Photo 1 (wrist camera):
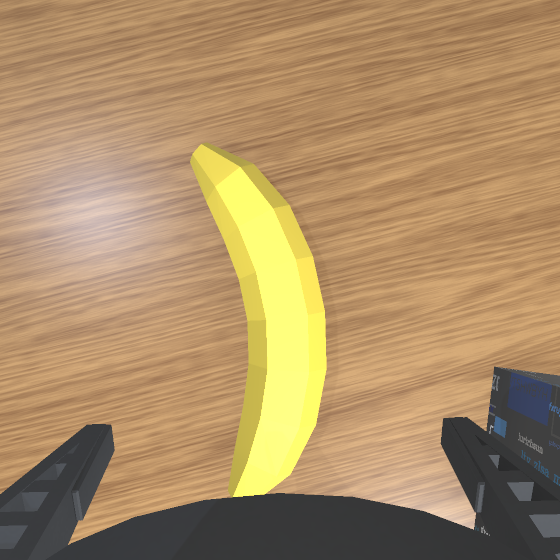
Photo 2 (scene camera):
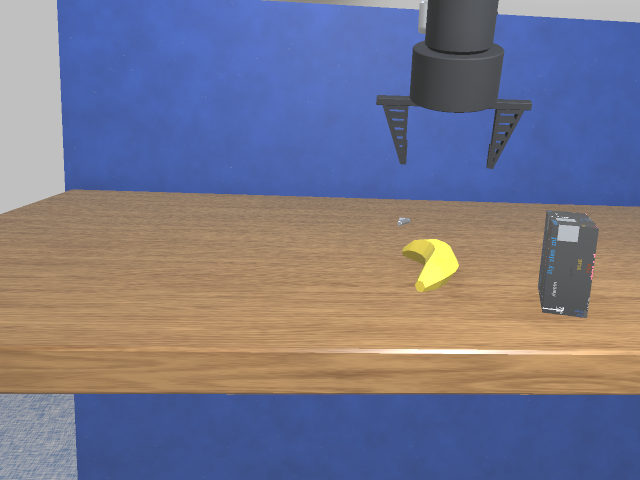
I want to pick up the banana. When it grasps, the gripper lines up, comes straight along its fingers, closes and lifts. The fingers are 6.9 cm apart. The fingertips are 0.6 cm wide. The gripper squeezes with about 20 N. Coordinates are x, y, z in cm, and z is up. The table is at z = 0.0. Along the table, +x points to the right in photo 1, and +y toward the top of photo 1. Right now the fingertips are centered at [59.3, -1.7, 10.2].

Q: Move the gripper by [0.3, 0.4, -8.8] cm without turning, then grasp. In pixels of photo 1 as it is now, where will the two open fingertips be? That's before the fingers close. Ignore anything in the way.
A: [194, 364] and [377, 360]

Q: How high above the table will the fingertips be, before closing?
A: 1.4 cm

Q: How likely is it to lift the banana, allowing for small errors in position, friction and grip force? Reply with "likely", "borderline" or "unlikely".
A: borderline

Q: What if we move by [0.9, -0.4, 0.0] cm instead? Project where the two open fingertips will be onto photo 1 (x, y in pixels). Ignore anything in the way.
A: [156, 454] and [484, 448]

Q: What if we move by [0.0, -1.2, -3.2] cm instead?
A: [149, 451] and [404, 445]

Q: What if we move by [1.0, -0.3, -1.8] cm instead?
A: [178, 427] and [460, 422]

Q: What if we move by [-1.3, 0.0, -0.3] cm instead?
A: [57, 433] and [377, 427]

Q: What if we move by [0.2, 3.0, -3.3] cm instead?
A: [159, 295] and [409, 291]
